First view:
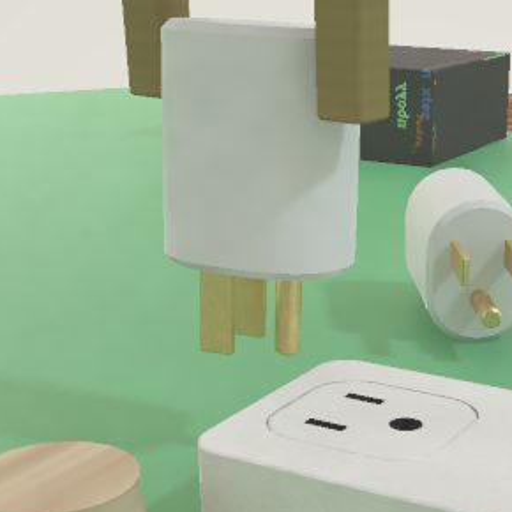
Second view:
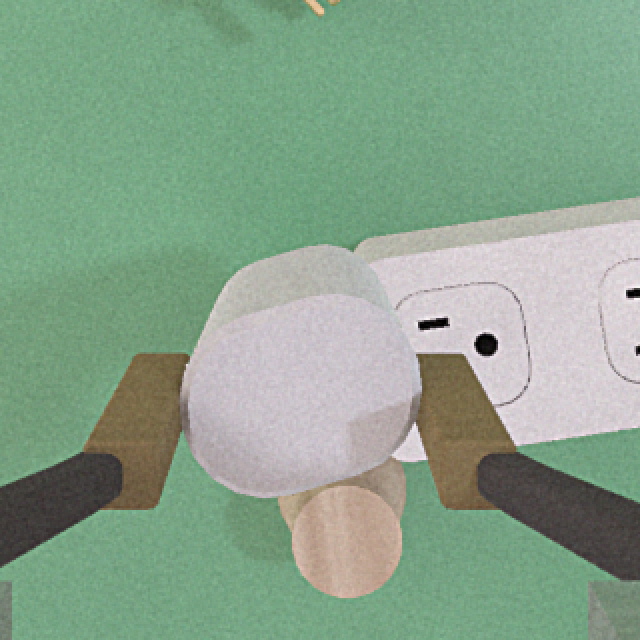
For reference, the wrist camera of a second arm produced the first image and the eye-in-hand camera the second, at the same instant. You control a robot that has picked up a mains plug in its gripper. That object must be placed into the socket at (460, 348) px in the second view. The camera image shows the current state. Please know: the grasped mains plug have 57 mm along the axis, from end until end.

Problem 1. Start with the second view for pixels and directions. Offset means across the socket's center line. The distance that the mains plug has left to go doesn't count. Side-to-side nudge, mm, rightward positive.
30.4 mm
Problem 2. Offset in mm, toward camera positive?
23.0 mm
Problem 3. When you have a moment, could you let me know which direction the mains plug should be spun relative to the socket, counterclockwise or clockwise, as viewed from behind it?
Clockwise
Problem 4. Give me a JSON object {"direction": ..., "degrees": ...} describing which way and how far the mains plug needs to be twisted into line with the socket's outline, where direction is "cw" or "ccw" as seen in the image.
{"direction": "cw", "degrees": 7}
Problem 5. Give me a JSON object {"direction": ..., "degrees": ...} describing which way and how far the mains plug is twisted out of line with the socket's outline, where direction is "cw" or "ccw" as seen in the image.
{"direction": "ccw", "degrees": 7}
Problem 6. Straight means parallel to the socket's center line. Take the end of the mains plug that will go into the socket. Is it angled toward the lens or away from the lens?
Away from the lens
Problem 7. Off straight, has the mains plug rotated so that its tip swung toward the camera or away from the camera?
Away from the camera
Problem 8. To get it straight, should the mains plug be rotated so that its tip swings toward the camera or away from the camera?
Toward the camera
